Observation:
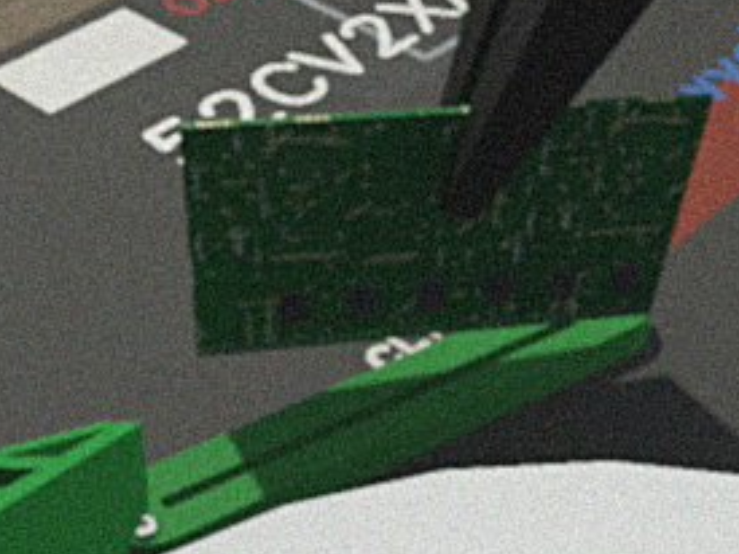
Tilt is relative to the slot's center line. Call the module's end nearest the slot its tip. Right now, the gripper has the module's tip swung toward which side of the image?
Left
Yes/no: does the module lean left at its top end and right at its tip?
no
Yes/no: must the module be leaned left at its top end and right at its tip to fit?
yes
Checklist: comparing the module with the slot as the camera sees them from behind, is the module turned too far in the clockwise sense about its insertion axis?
Yes
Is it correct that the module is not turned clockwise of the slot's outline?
No
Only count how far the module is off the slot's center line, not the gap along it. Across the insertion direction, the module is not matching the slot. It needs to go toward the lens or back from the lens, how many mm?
Toward the lens, 13.4 mm.
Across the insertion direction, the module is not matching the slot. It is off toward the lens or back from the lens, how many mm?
Back from the lens, 13.4 mm.
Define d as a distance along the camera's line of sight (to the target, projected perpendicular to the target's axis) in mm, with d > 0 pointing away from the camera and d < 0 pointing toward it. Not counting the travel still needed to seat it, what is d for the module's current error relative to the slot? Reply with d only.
13.4
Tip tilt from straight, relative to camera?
11° away from the camera.
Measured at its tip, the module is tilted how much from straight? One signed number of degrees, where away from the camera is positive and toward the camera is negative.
+11°
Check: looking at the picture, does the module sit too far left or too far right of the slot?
Too far right
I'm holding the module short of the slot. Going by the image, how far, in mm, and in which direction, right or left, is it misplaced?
11.3 mm, right
